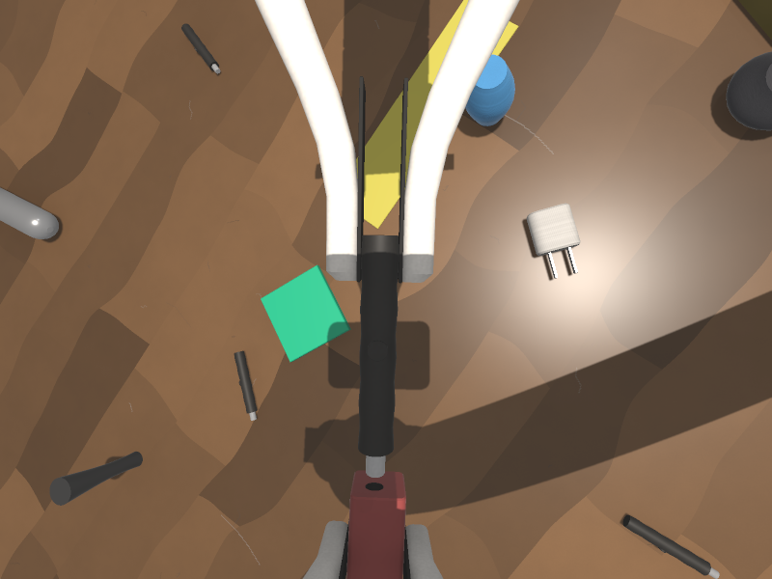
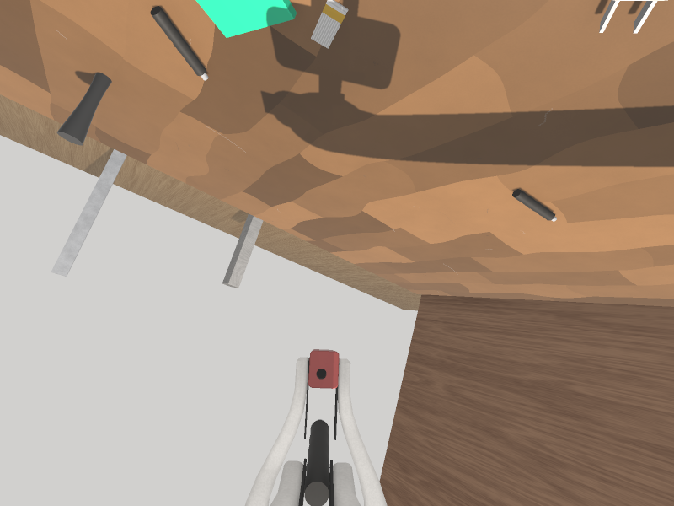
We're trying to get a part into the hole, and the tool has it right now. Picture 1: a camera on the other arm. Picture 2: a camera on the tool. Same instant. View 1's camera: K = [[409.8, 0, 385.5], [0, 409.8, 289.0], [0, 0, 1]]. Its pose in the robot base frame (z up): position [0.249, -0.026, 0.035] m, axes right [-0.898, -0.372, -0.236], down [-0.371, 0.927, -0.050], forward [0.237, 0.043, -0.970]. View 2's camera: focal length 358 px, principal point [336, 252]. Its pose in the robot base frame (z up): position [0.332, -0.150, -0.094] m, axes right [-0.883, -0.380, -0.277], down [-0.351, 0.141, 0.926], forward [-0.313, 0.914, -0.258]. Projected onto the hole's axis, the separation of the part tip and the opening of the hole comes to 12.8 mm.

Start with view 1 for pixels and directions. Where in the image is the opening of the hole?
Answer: [374, 486]

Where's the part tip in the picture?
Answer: [375, 472]

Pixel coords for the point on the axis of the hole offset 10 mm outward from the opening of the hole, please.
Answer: [375, 451]

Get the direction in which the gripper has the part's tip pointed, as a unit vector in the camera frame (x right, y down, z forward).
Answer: [-0.02, 0.99, 0.14]

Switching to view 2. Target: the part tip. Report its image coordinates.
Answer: [319, 423]

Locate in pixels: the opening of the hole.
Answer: [321, 373]

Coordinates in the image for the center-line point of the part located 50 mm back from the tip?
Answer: [317, 484]

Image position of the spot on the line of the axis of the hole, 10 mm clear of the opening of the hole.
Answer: [321, 375]

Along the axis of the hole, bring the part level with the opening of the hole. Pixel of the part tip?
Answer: [319, 418]

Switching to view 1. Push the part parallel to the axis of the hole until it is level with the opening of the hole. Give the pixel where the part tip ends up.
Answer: [372, 527]

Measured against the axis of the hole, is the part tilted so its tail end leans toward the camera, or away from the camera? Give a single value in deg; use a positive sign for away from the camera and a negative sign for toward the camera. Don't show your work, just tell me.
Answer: -10

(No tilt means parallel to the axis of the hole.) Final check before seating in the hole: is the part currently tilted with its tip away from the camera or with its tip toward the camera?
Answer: It is tilted with its tip 10° away from the camera.

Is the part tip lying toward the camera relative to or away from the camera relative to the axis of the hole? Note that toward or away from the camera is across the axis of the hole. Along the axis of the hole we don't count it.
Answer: toward

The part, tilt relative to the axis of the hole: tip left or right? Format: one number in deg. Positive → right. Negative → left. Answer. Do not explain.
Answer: 1

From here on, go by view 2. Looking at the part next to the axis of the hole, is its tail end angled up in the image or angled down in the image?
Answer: down
